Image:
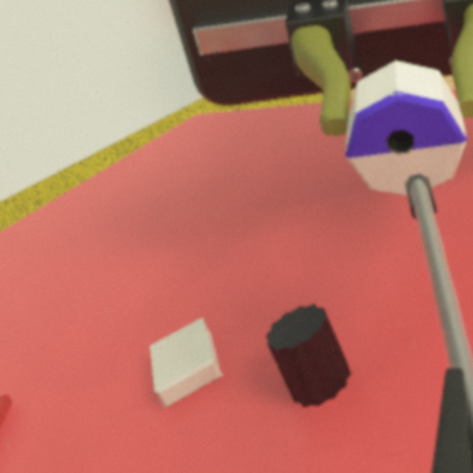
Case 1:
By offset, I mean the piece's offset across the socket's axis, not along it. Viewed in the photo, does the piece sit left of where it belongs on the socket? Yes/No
No
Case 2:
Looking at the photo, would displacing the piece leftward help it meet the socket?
Yes
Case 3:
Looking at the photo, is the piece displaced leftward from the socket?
No
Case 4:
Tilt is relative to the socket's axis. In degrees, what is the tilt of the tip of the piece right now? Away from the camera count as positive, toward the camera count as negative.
+2°
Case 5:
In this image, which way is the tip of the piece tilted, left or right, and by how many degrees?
Left, 5 degrees
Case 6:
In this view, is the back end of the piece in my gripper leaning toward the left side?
No
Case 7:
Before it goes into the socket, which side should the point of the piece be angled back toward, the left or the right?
It should be angled back toward the right.
